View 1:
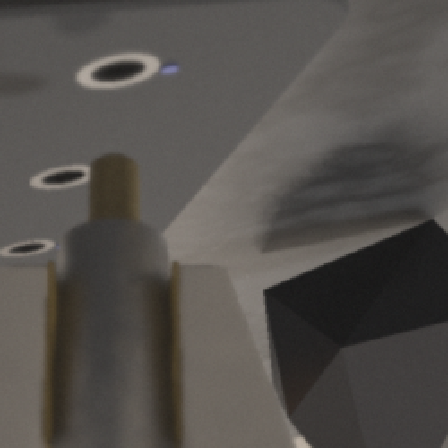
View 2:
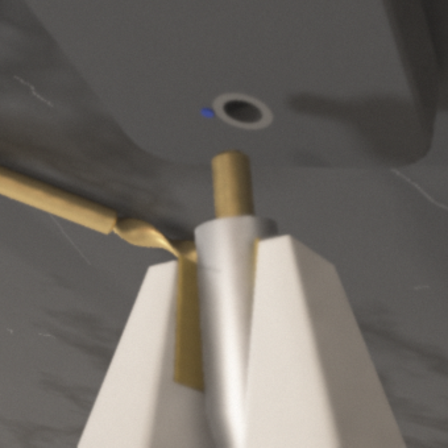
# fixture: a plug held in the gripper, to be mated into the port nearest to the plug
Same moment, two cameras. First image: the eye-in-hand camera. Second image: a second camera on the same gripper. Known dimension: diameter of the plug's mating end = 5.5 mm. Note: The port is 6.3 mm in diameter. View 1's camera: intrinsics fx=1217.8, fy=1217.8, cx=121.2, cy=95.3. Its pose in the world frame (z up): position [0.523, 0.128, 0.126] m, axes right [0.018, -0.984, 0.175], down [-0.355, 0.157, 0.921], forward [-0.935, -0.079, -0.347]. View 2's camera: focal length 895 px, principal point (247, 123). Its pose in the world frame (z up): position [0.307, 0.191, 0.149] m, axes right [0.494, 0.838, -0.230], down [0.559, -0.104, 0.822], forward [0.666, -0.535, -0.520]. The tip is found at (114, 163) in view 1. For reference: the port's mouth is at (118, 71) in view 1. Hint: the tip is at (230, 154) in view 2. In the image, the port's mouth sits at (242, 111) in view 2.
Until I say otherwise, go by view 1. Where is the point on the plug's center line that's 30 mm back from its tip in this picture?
(113, 420)
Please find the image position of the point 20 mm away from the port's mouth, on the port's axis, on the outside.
(151, 244)
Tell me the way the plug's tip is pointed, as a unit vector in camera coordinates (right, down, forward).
[0.00, -0.78, 0.63]
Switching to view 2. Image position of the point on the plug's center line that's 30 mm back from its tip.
(247, 367)
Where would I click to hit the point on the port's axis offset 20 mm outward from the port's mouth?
(209, 226)
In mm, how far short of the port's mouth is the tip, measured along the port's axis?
9.7 mm
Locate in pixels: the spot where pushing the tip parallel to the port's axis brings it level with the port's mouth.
(246, 100)
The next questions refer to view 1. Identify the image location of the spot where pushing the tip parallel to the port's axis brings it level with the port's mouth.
(99, 82)
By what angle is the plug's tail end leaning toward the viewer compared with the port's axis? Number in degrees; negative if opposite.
19
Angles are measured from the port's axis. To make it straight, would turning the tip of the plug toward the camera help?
Yes
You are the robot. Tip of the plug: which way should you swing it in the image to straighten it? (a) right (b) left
b
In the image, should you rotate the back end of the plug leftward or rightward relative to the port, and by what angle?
Rightward, 8°
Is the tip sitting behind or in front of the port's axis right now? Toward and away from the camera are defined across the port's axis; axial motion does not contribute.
behind
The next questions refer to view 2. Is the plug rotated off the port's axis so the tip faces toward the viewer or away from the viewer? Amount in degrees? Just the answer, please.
toward, 8 deg
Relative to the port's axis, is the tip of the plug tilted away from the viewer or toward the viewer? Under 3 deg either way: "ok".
toward
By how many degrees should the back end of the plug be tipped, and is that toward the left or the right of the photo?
19°, toward the left.
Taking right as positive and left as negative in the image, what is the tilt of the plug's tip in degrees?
-19°
